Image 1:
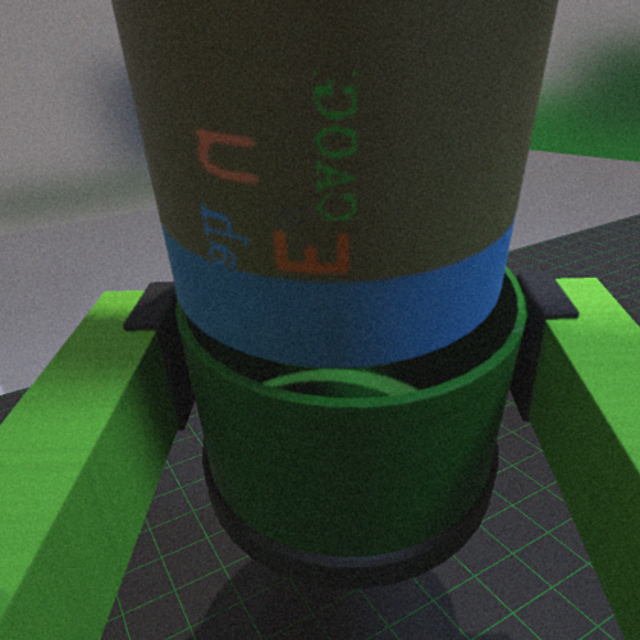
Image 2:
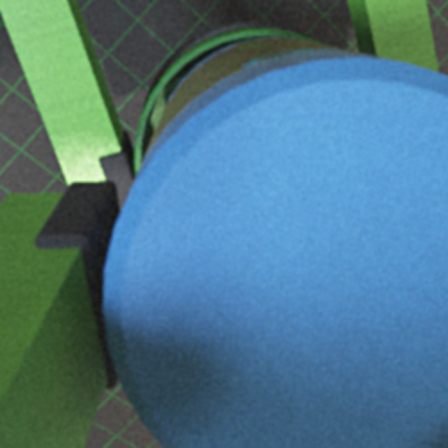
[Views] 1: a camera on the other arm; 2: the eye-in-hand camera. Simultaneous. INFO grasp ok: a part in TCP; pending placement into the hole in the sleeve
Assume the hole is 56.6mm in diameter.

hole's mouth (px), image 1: (351, 286)
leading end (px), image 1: (338, 275)
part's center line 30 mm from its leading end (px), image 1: (336, 84)
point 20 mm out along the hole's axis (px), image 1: (351, 173)
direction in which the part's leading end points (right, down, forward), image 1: [0.00, 0.78, 0.63]
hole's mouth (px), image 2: (265, 162)
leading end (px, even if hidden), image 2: (274, 158)
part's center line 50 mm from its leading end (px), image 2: (299, 207)
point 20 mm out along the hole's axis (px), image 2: (272, 179)
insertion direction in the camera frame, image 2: [-0.12, -0.27, 0.95]
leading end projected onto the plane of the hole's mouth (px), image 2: (273, 156)
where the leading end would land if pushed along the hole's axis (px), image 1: (338, 289)
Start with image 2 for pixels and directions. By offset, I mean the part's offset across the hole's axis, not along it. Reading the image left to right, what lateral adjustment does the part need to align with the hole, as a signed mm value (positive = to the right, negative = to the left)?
-1.8 mm
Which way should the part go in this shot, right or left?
It should go left.
